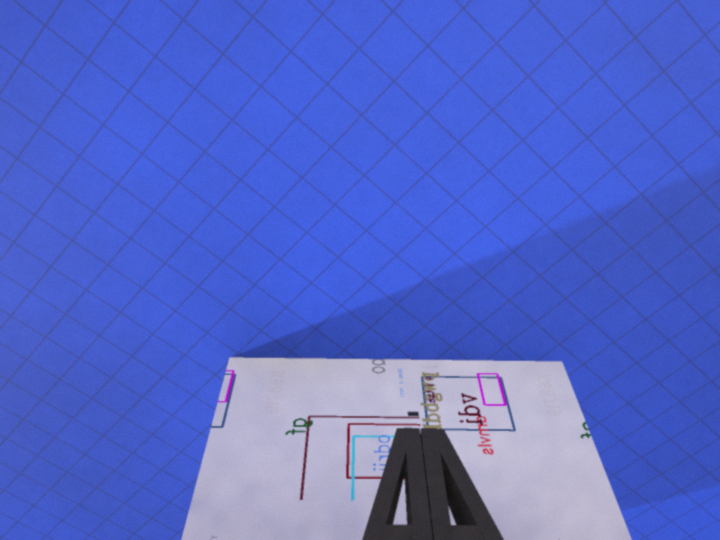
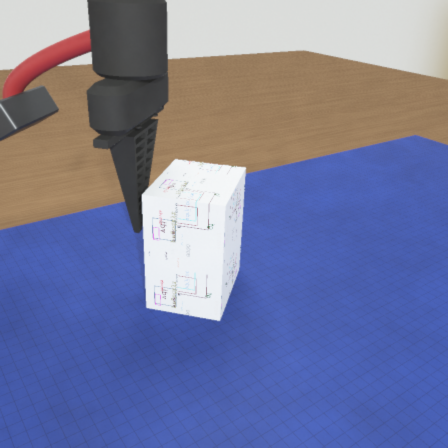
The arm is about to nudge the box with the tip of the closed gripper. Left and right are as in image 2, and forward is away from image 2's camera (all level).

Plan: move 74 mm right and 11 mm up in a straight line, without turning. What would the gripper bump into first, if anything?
The box
